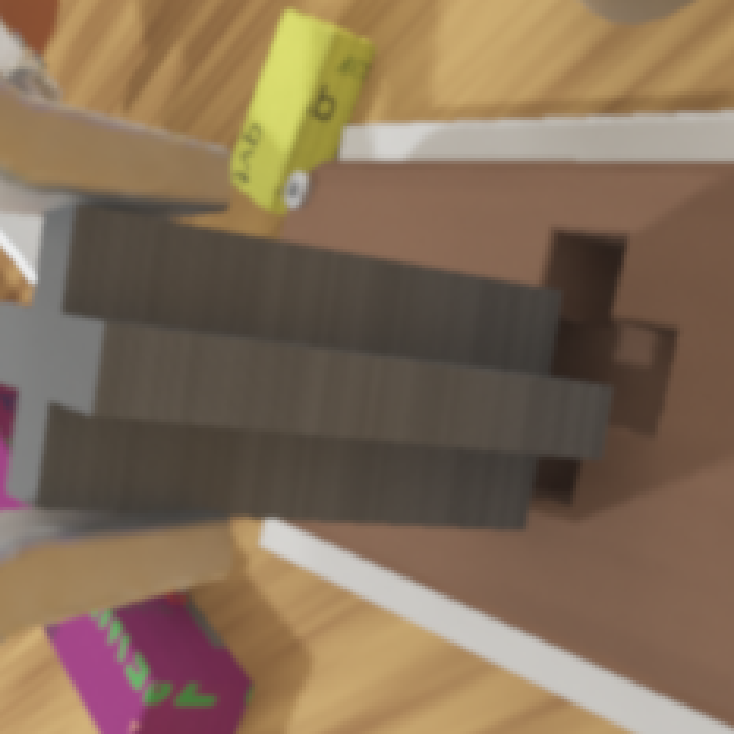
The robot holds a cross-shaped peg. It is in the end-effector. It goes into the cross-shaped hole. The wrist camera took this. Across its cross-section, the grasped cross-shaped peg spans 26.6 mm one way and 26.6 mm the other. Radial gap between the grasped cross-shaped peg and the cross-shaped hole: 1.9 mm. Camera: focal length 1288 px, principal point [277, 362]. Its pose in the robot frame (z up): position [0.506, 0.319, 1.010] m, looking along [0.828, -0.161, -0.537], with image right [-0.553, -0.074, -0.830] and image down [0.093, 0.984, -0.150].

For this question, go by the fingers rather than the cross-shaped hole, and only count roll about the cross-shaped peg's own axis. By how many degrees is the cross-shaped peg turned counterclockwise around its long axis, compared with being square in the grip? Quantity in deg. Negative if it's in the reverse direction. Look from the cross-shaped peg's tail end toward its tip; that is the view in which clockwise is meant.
-6
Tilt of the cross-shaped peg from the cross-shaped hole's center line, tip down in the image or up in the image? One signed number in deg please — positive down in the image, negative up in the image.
-3
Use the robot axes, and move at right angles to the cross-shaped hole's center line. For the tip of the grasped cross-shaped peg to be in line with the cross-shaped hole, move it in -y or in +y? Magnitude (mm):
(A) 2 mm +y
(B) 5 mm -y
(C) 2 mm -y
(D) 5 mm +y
B
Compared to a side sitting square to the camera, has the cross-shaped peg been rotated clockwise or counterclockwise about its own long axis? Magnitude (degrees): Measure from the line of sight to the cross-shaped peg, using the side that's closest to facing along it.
Clockwise, 3 degrees
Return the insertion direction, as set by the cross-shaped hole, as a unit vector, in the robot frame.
[0.00, 0.00, -1.00]
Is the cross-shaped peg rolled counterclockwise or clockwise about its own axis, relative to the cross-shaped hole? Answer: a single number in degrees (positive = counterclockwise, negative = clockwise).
2
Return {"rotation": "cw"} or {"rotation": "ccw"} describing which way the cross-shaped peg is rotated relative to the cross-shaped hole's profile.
{"rotation": "ccw"}
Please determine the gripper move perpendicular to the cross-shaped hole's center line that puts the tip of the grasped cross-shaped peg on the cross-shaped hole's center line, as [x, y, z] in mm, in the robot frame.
[-1.6, -5.4, 0.0]
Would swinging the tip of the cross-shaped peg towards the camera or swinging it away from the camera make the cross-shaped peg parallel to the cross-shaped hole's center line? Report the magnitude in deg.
Away, 1 degree
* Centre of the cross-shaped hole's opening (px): [560, 363]
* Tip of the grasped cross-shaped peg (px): [520, 406]
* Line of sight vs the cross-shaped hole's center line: 45 degrees
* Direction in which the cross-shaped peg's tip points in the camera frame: [0.85, 0.10, 0.52]
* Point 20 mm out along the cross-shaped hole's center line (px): [424, 335]
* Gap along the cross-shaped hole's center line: 4 mm
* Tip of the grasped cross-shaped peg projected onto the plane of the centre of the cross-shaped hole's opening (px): [548, 411]
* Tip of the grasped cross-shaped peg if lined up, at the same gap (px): [533, 357]
